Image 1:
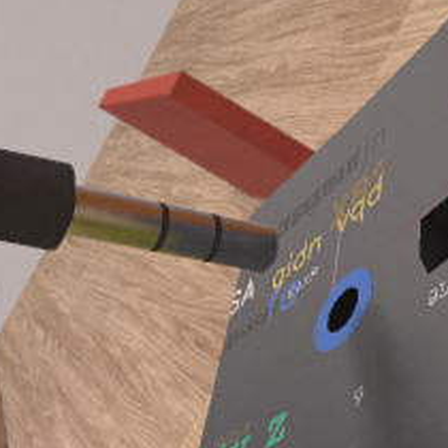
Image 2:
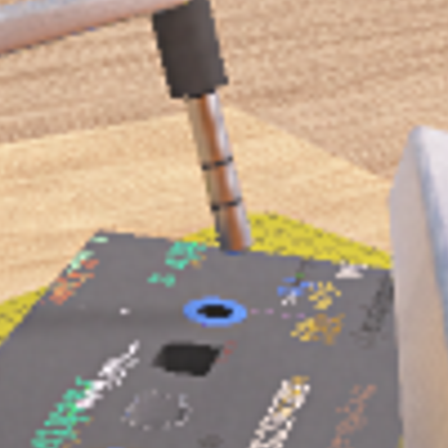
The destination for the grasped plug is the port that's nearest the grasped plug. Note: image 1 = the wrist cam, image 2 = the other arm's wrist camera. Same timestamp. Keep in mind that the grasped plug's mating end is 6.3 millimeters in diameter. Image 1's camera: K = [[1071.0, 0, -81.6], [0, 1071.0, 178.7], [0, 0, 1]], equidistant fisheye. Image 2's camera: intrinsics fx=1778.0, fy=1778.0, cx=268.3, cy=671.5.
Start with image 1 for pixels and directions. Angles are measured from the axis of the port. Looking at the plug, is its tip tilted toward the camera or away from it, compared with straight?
away
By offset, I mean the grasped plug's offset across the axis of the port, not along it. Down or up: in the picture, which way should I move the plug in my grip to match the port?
down
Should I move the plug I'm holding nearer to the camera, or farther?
I should move it nearer.
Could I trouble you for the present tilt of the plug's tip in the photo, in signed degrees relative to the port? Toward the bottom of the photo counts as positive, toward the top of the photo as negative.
-16.2°
